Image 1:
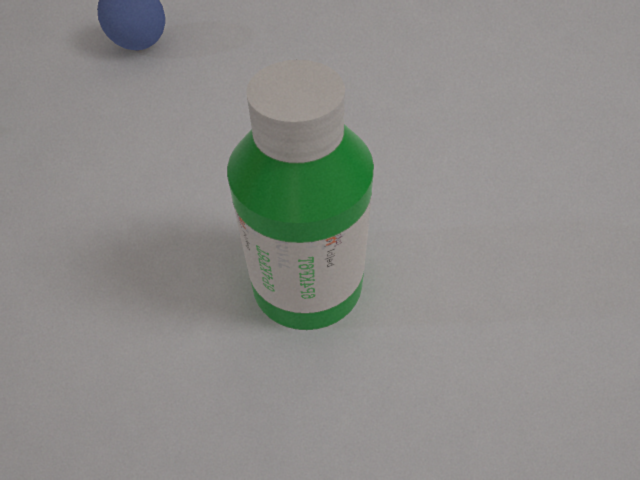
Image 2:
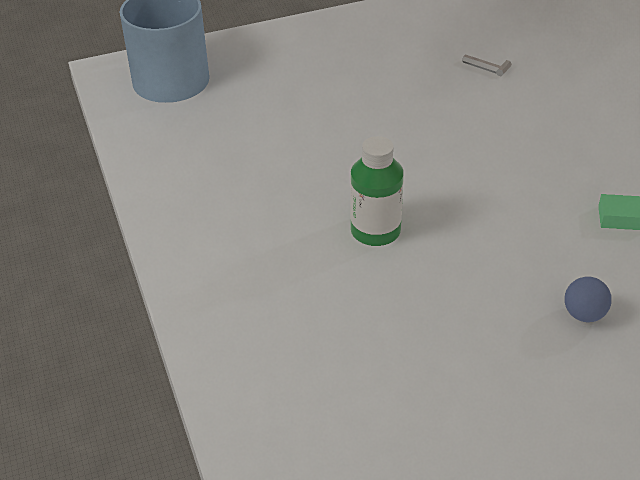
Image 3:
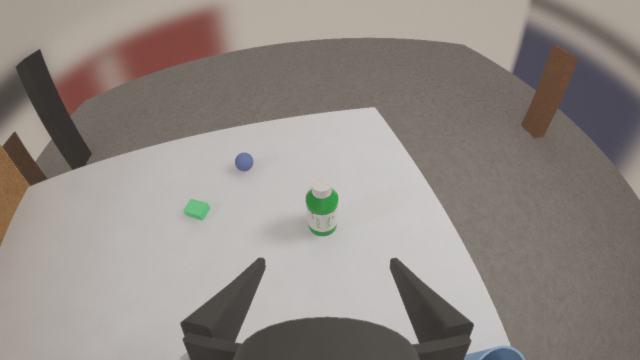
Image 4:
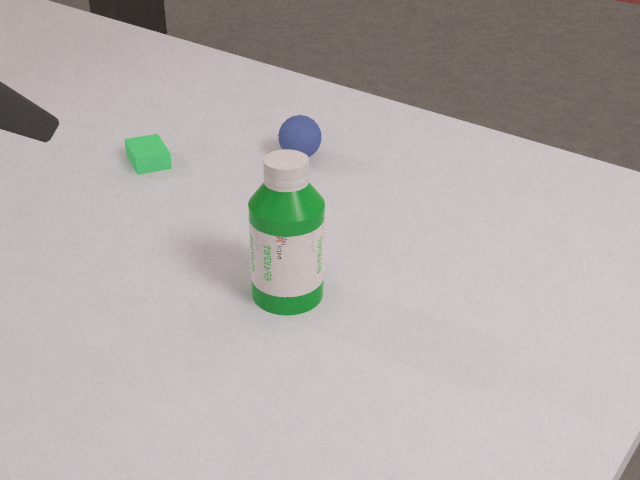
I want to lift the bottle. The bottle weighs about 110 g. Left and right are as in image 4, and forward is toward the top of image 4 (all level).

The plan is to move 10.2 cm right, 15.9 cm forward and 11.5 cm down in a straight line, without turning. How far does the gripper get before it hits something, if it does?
About 17.3 cm
